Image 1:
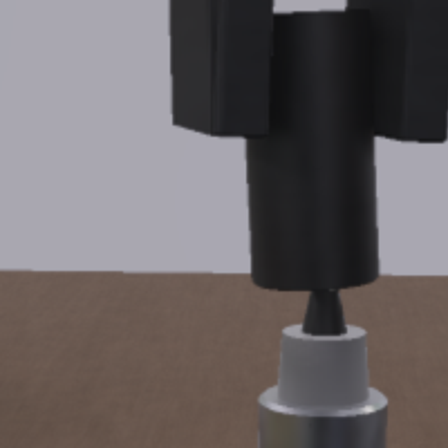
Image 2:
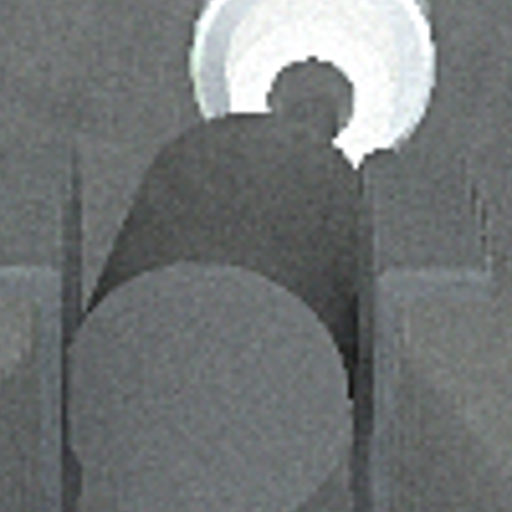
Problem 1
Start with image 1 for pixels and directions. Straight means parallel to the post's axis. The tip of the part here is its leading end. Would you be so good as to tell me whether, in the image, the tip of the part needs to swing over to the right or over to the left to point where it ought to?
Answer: It needs to swing 3° over to the left.
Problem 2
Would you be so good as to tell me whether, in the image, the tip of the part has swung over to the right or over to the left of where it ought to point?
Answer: It has swung 3° over to the right.
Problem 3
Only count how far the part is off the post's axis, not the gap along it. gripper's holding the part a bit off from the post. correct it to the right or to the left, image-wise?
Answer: to the right
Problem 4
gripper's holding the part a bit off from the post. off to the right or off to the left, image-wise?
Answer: to the left
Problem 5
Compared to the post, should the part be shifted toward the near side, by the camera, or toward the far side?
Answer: Toward the far side, 7.2 mm.
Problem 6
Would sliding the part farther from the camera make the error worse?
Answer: No
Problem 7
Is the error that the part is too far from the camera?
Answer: No
